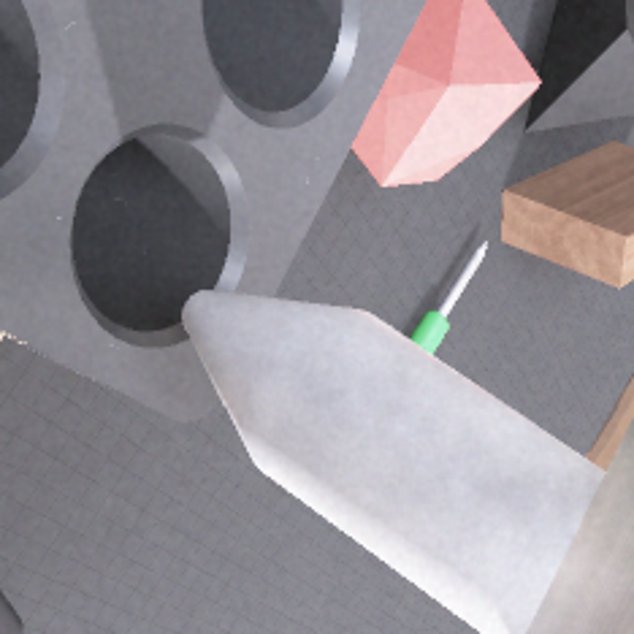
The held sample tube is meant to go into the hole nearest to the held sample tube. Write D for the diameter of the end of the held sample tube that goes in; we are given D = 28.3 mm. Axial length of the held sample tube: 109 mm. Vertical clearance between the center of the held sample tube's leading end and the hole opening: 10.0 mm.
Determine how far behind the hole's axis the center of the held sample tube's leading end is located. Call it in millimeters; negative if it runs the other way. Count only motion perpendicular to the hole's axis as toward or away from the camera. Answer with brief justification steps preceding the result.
Leading end at (201, 311), hole at (167, 241)
Gap along the axis ≈ 10.0 mm
Pushed straight in, it lands at (152, 288)
Its miss has a component of 2.4 px away from the viewer
Scale that way ≈ 5.29 px/mm
Offset = 2.4 / 5.29 = 0.5 mm
Answer: 0.5
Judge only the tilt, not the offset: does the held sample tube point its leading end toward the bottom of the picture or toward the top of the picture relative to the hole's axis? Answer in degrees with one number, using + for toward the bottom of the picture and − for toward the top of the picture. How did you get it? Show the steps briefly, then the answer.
Leading end at (201, 311)
50 mm back along its center line: (447, 485)
If it were straight, that would be at (470, 434)
The difference has a component of 56.0 px toward the bottom of the picture
At about 7.04 px/mm, that's 56.0 / 7.04 = 8.0 mm
Its tail end leans asin(8.0 / 50) = 9° that way, so its leading end points toward the top of the picture
Answer: -9
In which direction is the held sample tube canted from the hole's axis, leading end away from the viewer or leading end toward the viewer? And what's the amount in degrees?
1 deg toward
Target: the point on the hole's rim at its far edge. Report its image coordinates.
(232, 272)
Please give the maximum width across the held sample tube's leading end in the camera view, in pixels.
46
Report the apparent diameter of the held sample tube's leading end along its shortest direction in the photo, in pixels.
34
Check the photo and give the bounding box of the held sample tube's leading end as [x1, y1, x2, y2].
[181, 289, 220, 332]
